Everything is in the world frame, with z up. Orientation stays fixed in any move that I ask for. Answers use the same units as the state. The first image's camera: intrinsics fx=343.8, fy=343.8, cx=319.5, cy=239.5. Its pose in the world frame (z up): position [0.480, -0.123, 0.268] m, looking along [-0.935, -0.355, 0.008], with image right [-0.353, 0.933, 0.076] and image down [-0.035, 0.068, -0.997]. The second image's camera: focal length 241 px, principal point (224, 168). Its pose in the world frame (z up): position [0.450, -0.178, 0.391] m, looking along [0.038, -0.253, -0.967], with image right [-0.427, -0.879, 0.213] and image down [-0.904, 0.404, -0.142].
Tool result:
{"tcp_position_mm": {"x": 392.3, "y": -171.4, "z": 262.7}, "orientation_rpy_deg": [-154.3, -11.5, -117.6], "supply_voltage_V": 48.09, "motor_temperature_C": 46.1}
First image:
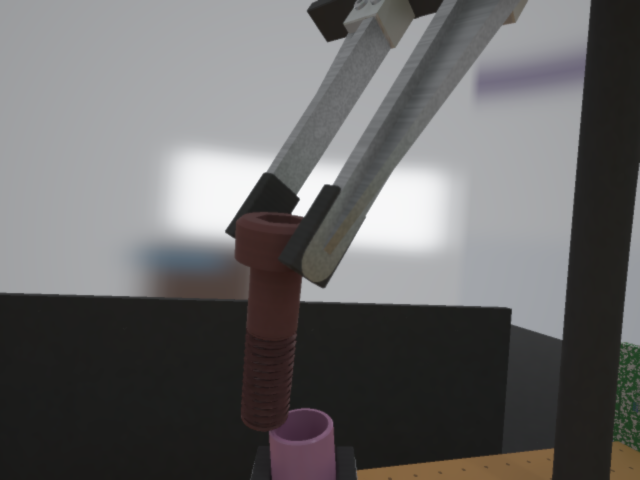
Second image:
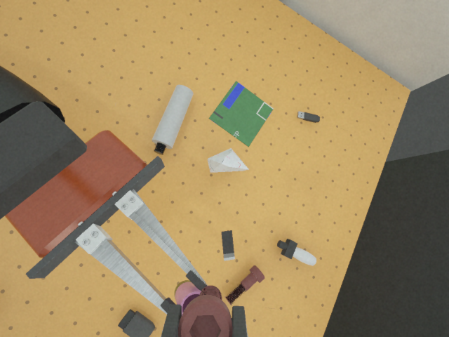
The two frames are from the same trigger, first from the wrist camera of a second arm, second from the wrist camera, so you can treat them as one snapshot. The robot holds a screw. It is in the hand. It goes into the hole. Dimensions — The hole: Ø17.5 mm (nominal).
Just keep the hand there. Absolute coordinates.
{"x": 392.3, "y": -171.4, "z": 262.7}
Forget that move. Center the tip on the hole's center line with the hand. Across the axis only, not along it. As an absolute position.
{"x": 391.4, "y": -158.9, "z": 264.2}
